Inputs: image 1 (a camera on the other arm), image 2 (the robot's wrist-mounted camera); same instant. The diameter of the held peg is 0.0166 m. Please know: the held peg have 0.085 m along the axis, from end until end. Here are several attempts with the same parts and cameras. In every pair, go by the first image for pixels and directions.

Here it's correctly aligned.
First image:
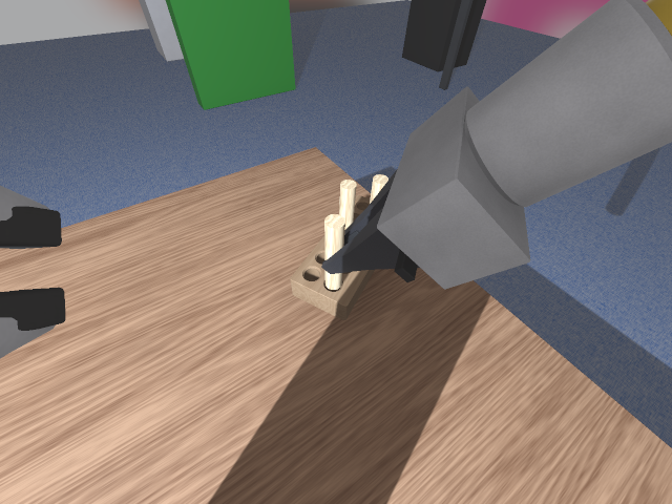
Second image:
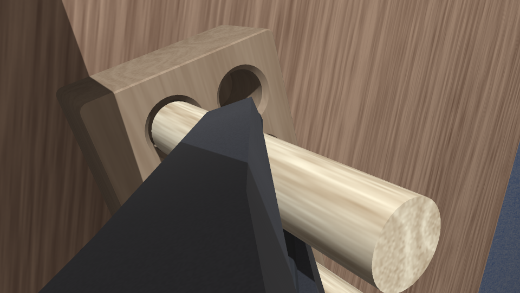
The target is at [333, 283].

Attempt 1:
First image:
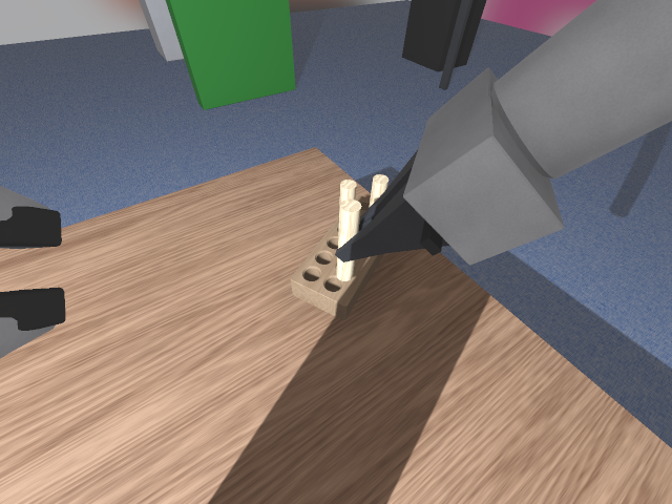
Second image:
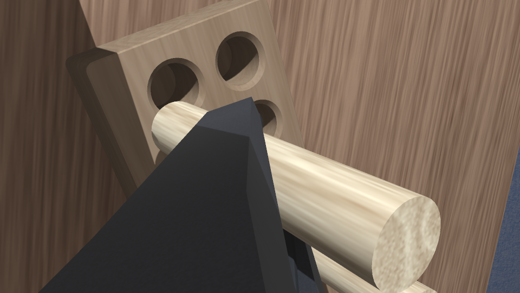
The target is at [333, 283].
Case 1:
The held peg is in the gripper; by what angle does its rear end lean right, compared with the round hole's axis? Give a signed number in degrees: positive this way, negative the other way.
1
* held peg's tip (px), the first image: [344, 274]
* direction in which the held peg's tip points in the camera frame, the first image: [-0.04, 0.69, 0.72]

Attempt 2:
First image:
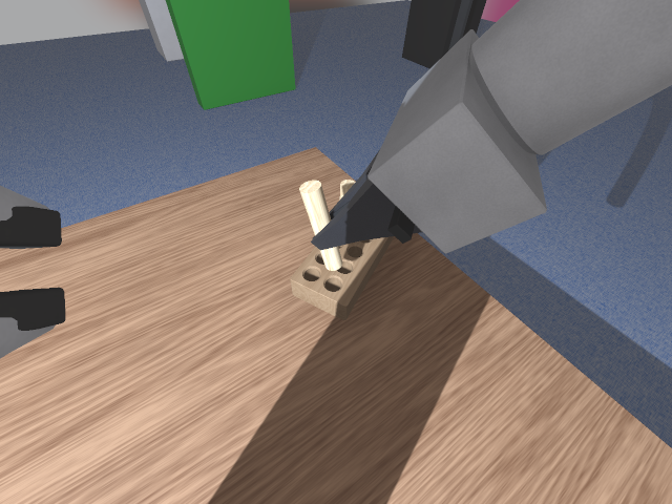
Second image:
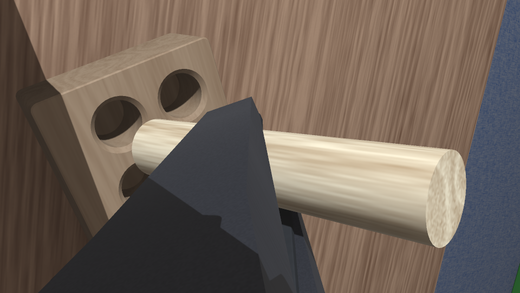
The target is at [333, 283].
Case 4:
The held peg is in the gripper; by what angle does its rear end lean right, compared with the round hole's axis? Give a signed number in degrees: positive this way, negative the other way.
-13
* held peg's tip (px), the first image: [333, 264]
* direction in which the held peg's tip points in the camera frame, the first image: [0.20, 0.69, 0.69]

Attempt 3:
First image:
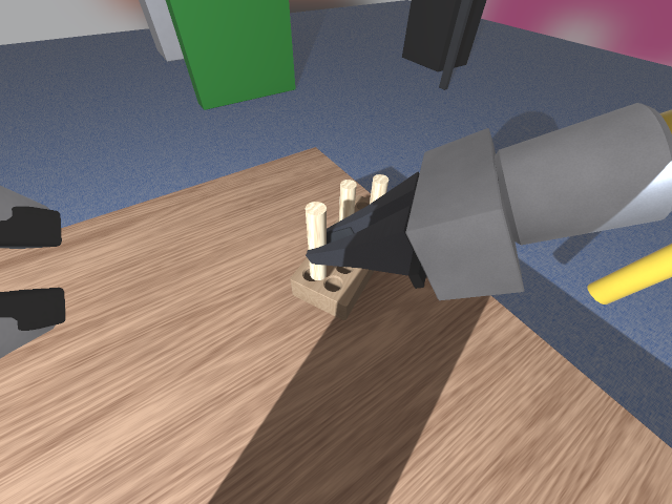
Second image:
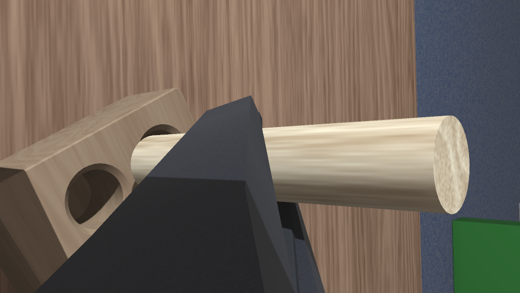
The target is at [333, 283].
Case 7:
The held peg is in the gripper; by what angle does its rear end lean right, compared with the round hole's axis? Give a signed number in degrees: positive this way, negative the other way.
0
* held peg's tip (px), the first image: [318, 273]
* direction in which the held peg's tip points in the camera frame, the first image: [-0.02, 0.66, 0.75]

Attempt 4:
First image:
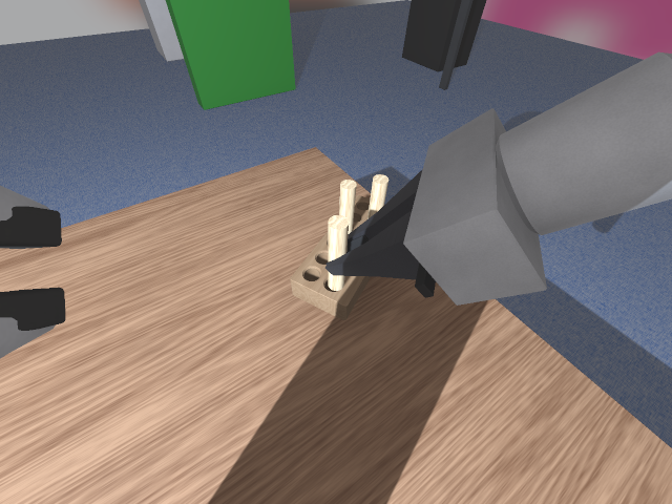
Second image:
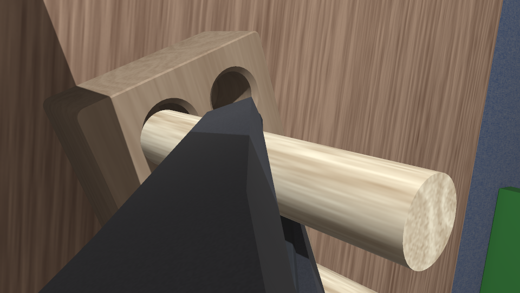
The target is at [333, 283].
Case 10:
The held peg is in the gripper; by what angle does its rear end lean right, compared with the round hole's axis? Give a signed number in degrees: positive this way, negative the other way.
0
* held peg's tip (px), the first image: [336, 284]
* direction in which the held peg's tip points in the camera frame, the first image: [-0.02, 0.66, 0.75]

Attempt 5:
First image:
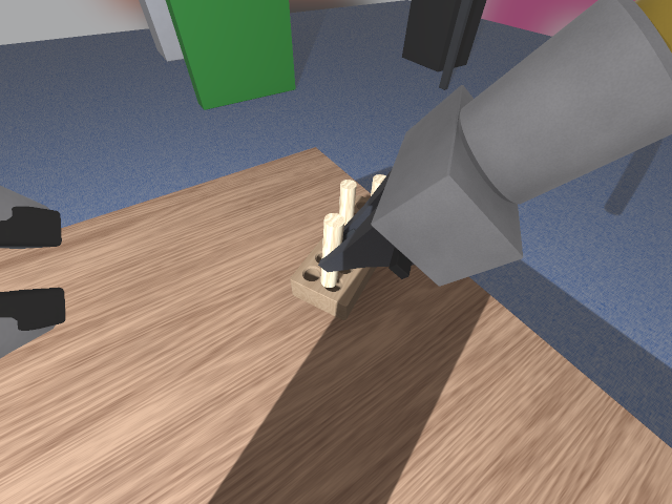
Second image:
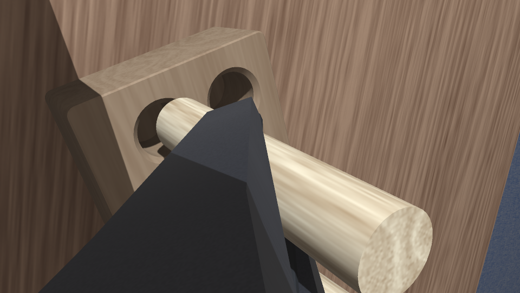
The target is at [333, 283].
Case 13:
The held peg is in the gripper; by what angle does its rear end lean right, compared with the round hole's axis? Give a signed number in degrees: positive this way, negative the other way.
3
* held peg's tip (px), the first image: [328, 281]
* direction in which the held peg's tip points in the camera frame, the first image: [-0.07, 0.64, 0.76]
